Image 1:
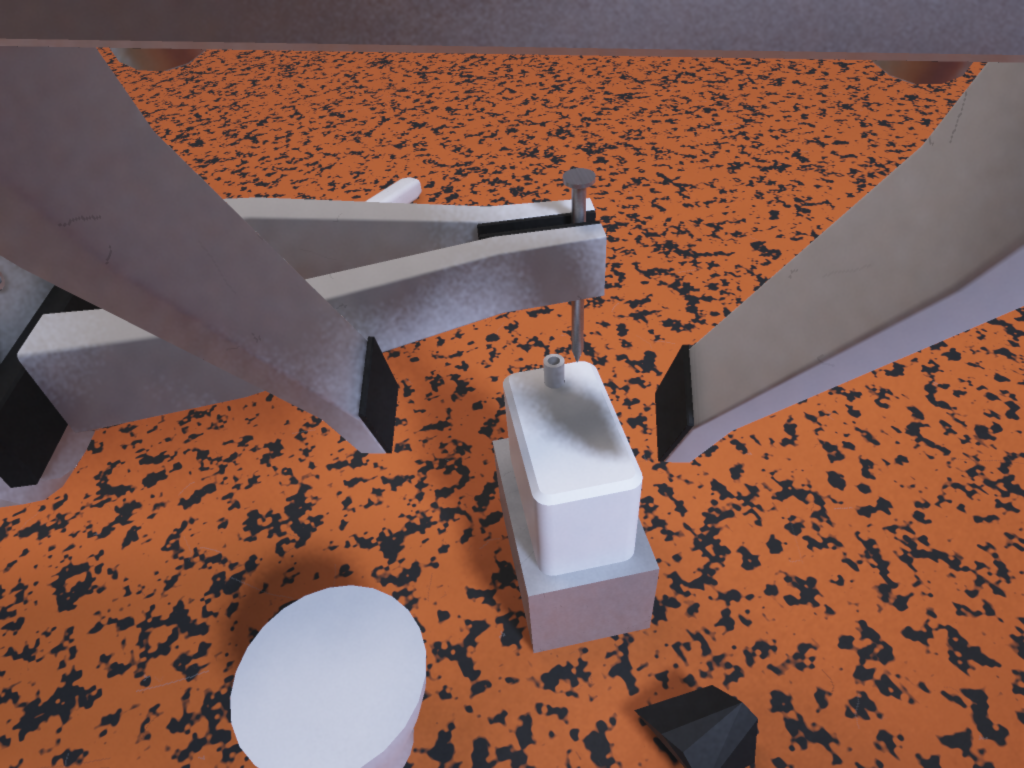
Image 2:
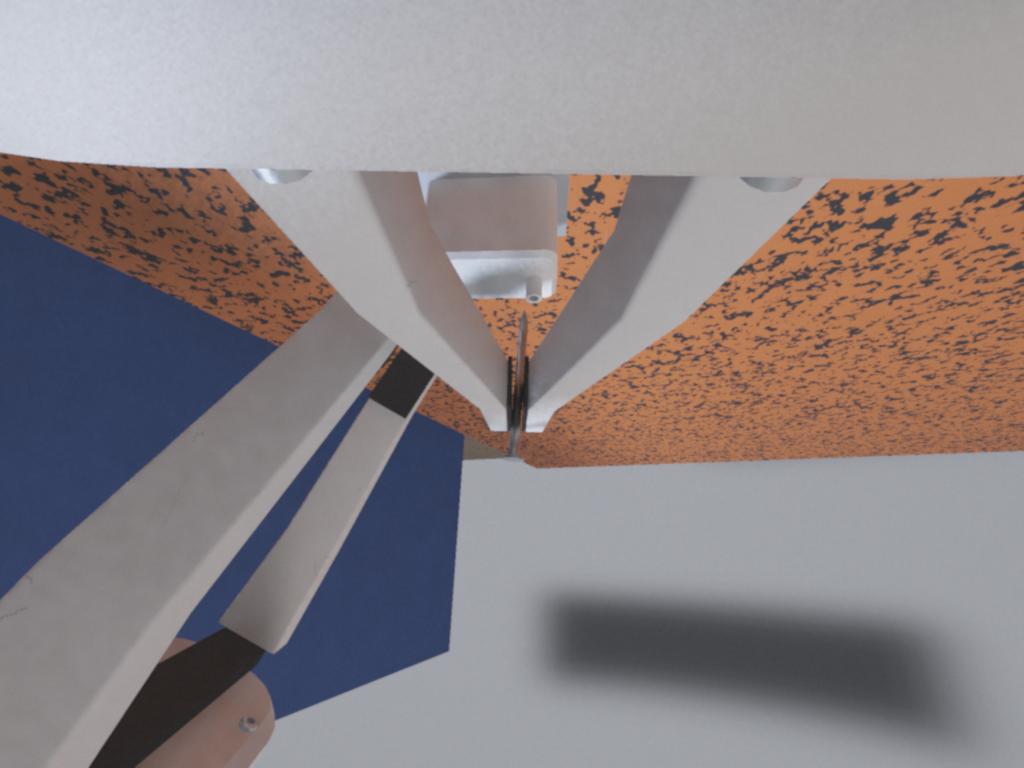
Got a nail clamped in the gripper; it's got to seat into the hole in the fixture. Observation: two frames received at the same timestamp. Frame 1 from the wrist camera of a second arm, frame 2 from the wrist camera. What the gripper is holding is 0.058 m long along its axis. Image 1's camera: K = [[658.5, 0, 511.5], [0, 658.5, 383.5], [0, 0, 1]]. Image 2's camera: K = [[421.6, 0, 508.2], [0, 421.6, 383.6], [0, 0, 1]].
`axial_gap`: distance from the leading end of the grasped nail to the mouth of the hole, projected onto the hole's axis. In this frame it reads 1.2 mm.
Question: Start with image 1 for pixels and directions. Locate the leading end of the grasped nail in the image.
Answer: (577, 361)

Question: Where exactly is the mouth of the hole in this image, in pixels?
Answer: (553, 360)

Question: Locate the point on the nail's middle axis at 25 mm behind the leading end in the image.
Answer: (577, 293)

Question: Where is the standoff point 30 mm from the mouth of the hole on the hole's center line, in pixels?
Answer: (551, 274)

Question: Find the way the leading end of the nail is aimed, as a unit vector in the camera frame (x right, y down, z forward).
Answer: [0.06, 0.69, 0.72]

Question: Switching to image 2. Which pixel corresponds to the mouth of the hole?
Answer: (533, 298)

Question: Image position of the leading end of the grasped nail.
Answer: (524, 310)

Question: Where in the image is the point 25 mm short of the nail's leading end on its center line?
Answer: (520, 369)

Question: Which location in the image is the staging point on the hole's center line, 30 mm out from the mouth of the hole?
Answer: (532, 373)

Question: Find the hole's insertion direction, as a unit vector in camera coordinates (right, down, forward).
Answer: [0.03, -0.94, 0.35]

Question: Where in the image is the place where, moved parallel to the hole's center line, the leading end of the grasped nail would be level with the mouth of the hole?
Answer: (524, 307)

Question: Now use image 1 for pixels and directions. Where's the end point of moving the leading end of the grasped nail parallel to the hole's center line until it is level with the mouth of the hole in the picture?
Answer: (577, 365)

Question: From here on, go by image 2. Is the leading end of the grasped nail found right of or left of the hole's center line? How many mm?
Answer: 3.4 mm left

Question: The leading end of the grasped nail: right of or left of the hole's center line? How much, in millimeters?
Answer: 3.4 mm left

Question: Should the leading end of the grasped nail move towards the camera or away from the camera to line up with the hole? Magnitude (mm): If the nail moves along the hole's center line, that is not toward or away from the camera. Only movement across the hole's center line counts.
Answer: 6.2 mm towards

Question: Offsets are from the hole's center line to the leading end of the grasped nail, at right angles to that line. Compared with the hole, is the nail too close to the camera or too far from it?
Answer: Too far
